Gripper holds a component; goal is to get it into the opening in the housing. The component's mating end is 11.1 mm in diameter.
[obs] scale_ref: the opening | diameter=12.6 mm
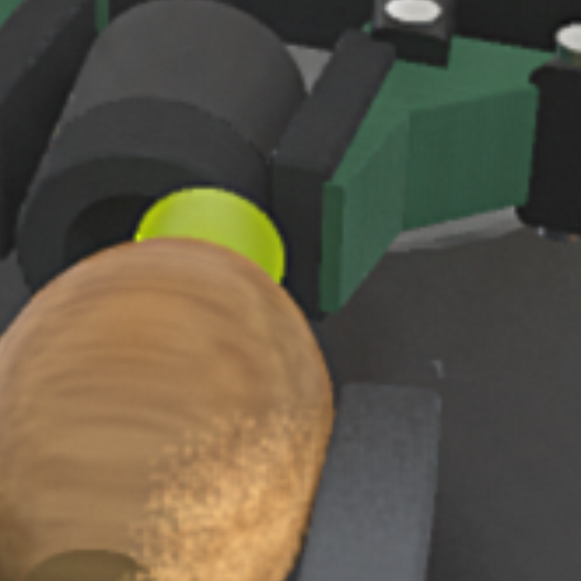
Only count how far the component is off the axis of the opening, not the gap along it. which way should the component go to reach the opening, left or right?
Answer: left
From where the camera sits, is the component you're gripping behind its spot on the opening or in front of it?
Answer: In front
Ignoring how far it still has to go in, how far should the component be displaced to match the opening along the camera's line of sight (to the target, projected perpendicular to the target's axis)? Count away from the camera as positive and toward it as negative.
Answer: +8.2 mm
